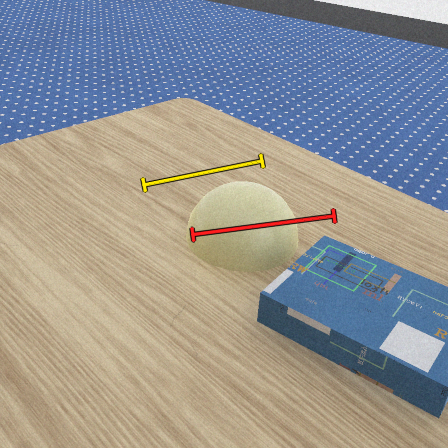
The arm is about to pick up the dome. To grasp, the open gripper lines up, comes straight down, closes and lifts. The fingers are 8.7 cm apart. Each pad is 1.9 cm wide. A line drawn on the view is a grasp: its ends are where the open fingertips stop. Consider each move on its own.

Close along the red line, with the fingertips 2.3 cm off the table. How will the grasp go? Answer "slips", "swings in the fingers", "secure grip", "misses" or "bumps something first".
slips

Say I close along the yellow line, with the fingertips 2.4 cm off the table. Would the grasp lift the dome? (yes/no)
no
